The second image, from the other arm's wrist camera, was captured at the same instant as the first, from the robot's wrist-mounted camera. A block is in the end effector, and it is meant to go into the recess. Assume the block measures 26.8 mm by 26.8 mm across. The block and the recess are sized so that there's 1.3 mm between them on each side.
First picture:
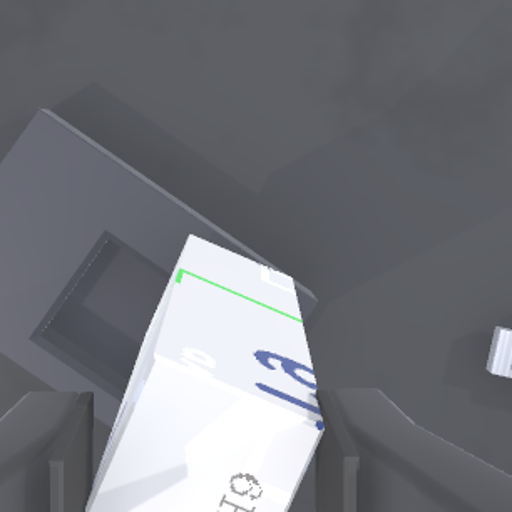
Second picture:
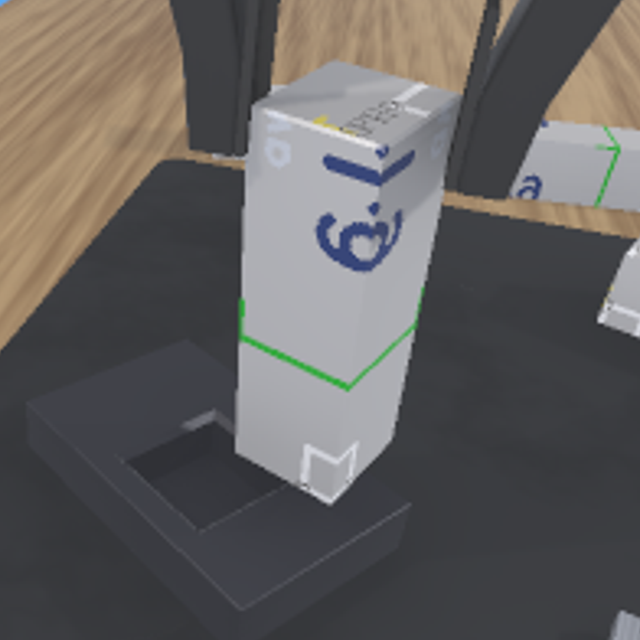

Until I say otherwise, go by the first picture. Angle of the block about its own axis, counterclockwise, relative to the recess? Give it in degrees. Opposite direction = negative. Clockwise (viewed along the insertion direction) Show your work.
Across its tip, its midline runs from (170, 284) to (267, 326)
Matched to the recess, that would run from (175, 275) to (262, 335)
So it's rolled about 11° counterclockwise
So: +11
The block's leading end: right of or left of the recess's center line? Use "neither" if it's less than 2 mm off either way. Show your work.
Tip at (219, 305), recess at (121, 321)
Gap along the axis ≈ 8.9 mm
Pushed straight in, it lands at (218, 298)
Its miss has a component of 96.6 px right
Scale that way ≈ 4.0 px/mm
Offset = 96.6 / 4.0 = 24.2 mm
So: right
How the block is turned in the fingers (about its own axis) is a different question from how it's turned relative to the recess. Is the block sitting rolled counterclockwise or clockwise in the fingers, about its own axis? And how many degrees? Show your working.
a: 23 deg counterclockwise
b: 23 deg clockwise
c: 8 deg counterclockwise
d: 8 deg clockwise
Across its tip, its midline runs from (170, 284) to (267, 326)
Square in the fingers, that would run from (166, 305) to (271, 305)
So it's rolled about 23° clockwise
So: b
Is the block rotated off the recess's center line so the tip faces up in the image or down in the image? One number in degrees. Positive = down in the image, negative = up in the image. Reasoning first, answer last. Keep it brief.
Tip at (219, 305)
50 mm back along its center line: (211, 384)
If it were straight, that would be at (226, 360)
The difference has a component of 24.5 px down in the image
At about 5.52 px/mm, that's 24.5 / 5.52 = 4.4 mm
Its back end leans asin(4.4 / 50) = 5° that way, so its tip points up in the image
So: -5
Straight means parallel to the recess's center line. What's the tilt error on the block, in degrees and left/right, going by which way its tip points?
3° right
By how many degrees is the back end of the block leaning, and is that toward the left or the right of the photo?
3°, toward the left.
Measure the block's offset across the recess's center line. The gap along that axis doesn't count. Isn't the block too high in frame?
Yes
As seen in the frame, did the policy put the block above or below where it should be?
Above
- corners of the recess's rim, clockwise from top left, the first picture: (106, 239), (203, 305), (135, 403), (38, 337)
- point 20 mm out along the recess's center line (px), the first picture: (113, 340)
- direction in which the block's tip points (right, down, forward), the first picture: [-0.01, -0.06, 1.00]
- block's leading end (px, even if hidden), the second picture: (313, 448)
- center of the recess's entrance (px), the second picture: (208, 466)
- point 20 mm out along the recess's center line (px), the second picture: (215, 401)
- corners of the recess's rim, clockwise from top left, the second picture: (124, 456), (214, 414), (291, 476), (200, 525)
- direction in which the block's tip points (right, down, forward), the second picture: [0.01, 0.72, 0.69]
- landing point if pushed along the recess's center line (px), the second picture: (308, 475)
